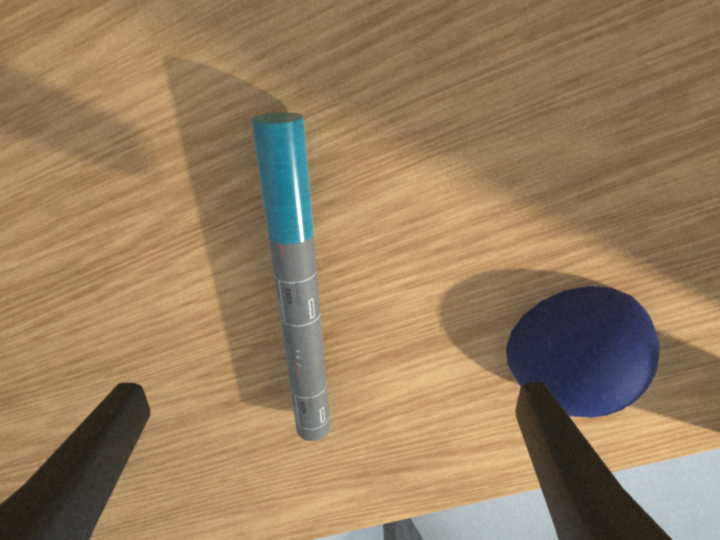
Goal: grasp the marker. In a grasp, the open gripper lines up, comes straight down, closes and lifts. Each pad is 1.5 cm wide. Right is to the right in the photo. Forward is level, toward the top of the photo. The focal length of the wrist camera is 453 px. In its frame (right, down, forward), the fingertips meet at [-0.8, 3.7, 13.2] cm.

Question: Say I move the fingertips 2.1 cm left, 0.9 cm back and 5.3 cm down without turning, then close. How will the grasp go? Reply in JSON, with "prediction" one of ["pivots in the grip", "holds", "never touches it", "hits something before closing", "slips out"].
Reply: {"prediction": "holds"}

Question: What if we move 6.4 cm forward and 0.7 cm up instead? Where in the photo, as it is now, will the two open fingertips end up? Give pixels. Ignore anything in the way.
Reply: [57, 202] and [583, 199]

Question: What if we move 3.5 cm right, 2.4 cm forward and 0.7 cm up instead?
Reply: [252, 352] and [683, 352]
